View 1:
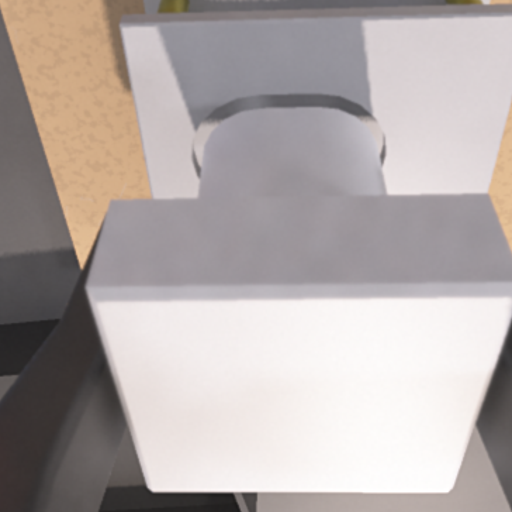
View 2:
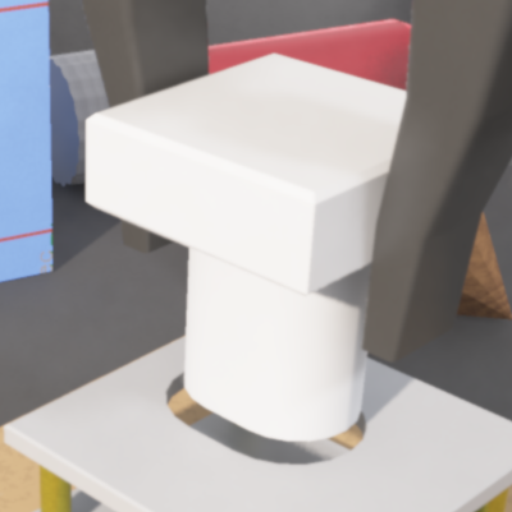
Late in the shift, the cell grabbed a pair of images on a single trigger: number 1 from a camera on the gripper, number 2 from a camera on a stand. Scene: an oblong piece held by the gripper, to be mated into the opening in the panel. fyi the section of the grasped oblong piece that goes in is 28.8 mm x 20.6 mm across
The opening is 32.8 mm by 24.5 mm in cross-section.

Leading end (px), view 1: [289, 160]
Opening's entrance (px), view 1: [288, 156]
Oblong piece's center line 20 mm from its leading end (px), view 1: [293, 247]
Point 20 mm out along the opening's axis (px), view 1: [291, 240]
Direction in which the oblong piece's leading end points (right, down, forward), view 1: [0.02, -0.65, 0.76]
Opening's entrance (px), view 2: [264, 408]
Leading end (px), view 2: [270, 393]
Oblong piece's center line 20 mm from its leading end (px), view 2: [279, 278]
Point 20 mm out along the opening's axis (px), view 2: [272, 294]
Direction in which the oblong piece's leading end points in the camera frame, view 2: [0.01, 0.87, 0.49]
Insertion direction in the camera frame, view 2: [0.01, 0.87, 0.49]
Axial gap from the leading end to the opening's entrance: 0.24 cm
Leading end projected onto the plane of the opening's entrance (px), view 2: [269, 406]
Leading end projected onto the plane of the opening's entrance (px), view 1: [289, 151]
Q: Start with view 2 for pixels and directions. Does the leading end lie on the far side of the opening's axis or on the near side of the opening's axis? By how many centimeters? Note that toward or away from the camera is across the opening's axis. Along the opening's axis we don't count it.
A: 0.07 cm to the far side
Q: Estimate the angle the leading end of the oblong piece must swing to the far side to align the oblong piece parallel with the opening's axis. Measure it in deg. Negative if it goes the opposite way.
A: 0
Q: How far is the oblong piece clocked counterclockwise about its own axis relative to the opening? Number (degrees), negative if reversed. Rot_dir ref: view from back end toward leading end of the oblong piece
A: 0
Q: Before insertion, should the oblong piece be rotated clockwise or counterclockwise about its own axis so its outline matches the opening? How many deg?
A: 0°
